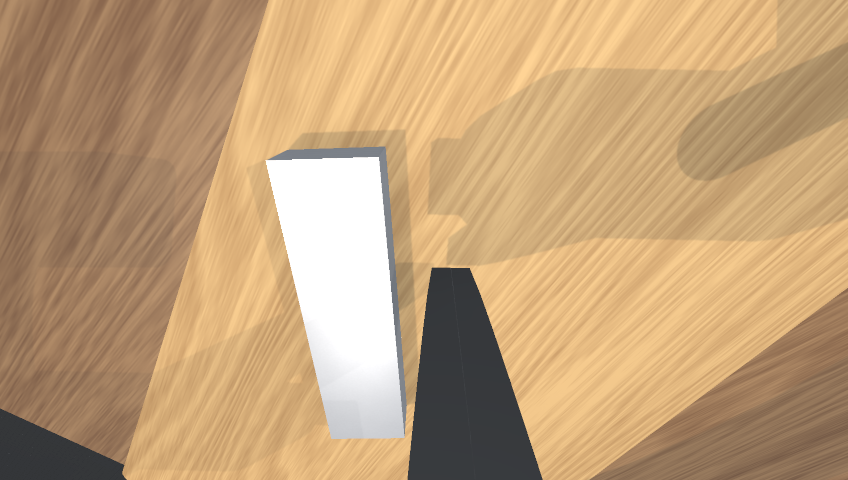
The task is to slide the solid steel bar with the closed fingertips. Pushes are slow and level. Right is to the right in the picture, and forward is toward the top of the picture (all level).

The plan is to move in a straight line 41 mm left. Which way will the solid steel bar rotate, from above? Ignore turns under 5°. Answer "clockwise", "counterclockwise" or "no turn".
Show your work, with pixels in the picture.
The push goes from (449, 278) to (344, 277).
In the picture, it goes mostly left.
The center of mass is at (354, 314). Projected to the push's height, it's at (352, 322).
The push's line passes above the center of mass.
Pushing left, above the center of mass, turns it counterclockwise.
Answer: counterclockwise

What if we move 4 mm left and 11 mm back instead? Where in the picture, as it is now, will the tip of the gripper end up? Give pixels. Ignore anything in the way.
(439, 301)

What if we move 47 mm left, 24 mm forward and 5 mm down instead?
(326, 216)

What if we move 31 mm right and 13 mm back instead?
(523, 305)

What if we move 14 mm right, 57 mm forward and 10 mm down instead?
(494, 122)
